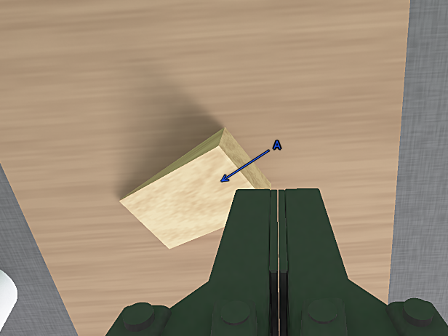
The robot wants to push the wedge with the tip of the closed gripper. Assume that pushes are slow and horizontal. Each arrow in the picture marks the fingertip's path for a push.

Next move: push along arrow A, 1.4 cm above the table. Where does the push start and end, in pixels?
From [268, 150] to [221, 180]

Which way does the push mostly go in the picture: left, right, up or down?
left

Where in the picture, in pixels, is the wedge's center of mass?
[207, 189]

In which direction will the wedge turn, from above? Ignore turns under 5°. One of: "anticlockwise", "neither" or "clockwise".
neither
